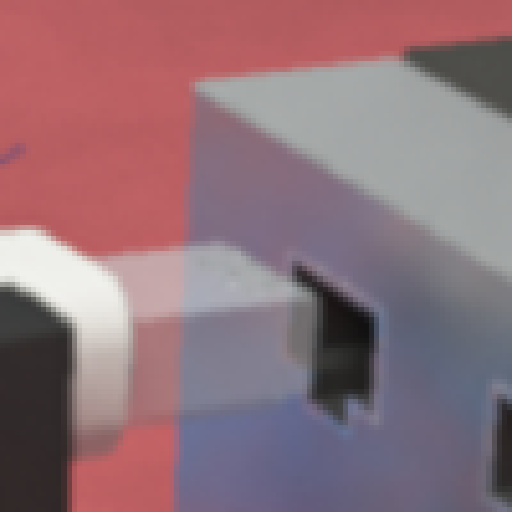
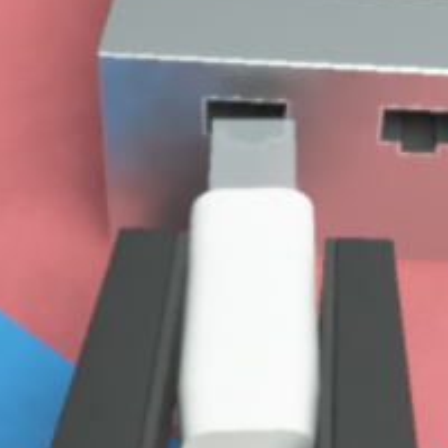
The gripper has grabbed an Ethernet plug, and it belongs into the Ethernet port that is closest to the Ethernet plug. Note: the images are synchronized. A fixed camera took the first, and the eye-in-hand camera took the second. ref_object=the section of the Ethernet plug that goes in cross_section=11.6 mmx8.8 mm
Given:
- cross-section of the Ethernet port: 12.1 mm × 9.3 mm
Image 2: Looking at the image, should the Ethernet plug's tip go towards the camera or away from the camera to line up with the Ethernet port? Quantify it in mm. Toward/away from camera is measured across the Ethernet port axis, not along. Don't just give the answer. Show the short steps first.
Image 2: leading end at [253, 136], Ethernet port at [245, 118]
Image 1: leading end at [268, 316], Ethernet port at [332, 335]
Let g be the gap along the axis, d the offset away from image 2's camera, and s the offset to the right in image 2
s ≈ 1.4 mm
In image 2 it looks 2.4 mm out along the axis: 0.73 g + 0.69 d = 2.4
In image 1 it looks -1.8 mm across the axis (down is positive): 0.89 d + 0.45 s = -1.8
Solving: g = 5.9 mm, d = -2.7 mm
Final answer: Away, 2.7 mm
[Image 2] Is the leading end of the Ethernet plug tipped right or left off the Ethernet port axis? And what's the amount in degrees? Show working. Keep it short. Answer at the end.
Leading end at [253, 136]
30 mm back along its center line: [250, 321]
If it were straight, that would be at [232, 328]
The difference has a component of 16.7 px right
At about 8.31 px/mm, that's 16.7 / 8.31 = 2.0 mm
Its tail end leans asin(2.0 / 30) = 4° that way, so its leading end points left
Final answer: Left, 4°
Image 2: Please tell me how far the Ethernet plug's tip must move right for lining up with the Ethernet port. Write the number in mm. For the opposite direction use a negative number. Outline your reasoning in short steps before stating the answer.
Leading end at [253, 136], Ethernet port at [245, 118]
Gap along the axis ≈ 5.9 mm
Pushed straight in, it lands at [256, 105]
Its miss has a component of 9.6 px right
Scale that way ≈ 6.67 px/mm
Offset = 9.6 / 6.67 = 1.4 mm
Final answer: -1.4
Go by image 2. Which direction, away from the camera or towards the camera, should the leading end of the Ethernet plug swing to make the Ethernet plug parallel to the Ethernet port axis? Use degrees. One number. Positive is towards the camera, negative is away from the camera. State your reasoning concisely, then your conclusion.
If it were straight, the Ethernet plug would be seen about 47° from end-on
It's seen about 45° from end-on
Its tail end leans 47 - 45 = 2° towards the camera, so its leading end points away from the camera
Final answer: 2
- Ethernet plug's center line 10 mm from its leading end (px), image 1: [139, 333]
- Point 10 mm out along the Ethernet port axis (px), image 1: [200, 355]
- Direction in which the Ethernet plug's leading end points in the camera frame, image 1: [0.87, -0.15, 0.46]
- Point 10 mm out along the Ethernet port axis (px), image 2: [239, 171]
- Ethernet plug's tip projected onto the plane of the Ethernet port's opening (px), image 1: [346, 305]
